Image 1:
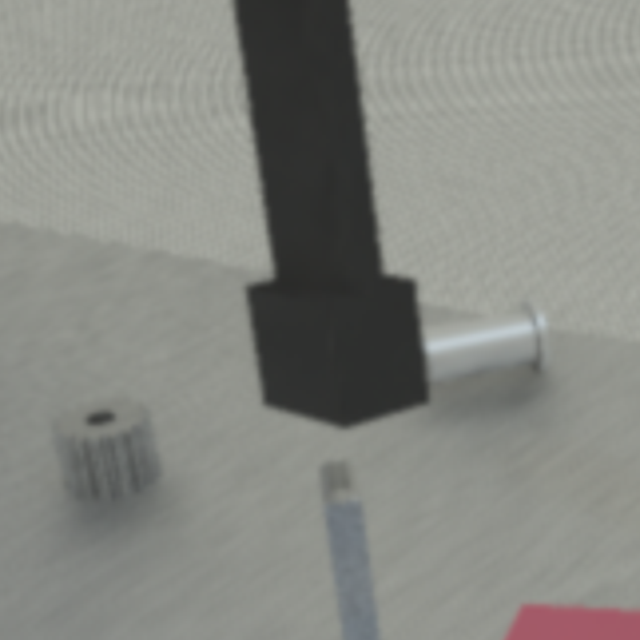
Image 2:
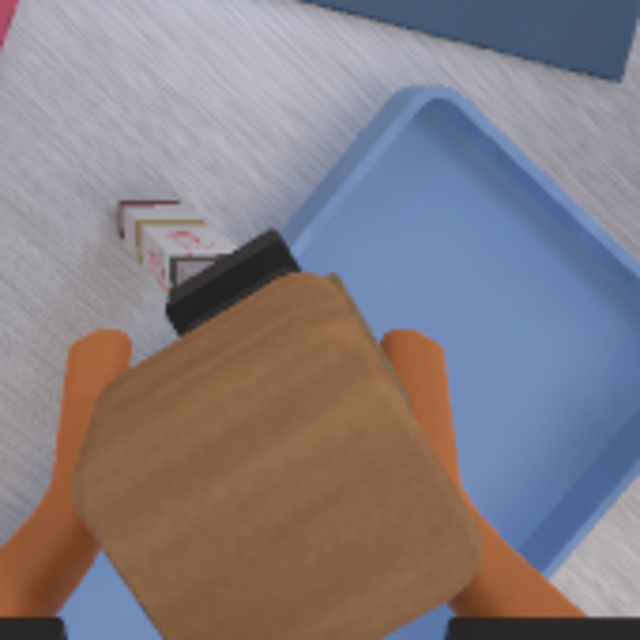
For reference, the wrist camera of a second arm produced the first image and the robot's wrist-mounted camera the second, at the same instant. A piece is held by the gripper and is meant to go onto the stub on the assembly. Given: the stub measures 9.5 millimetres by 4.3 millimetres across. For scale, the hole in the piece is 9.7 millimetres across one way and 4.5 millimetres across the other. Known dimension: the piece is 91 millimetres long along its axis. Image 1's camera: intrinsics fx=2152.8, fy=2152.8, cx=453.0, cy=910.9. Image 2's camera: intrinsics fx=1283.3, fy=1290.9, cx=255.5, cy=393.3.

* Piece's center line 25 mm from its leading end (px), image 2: (249, 333)
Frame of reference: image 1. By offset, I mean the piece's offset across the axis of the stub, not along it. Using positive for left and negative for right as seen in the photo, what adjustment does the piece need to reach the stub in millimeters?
+1.9 mm
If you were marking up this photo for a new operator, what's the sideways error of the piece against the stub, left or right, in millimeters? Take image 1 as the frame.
Right, 1.9 mm
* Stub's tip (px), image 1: (338, 474)
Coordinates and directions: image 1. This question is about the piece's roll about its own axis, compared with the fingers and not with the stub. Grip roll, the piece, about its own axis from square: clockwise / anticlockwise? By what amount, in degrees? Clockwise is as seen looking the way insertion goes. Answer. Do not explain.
31 degrees anticlockwise
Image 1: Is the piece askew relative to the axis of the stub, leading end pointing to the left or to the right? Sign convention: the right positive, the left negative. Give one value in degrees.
0
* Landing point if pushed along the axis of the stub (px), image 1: (355, 472)
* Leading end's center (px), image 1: (346, 404)
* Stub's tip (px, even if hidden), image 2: (232, 300)
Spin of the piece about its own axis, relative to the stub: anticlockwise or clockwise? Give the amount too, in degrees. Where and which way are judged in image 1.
31 degrees anticlockwise
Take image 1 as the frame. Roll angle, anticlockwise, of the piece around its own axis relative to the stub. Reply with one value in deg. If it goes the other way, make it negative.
31
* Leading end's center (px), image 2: (243, 296)
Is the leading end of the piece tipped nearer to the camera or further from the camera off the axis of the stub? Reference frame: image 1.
Nearer
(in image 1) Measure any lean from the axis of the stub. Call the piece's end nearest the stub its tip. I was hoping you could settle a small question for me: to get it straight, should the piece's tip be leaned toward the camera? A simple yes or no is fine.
No
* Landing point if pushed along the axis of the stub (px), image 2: (232, 286)
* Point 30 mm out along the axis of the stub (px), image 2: (277, 343)
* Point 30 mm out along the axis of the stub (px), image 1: (301, 210)
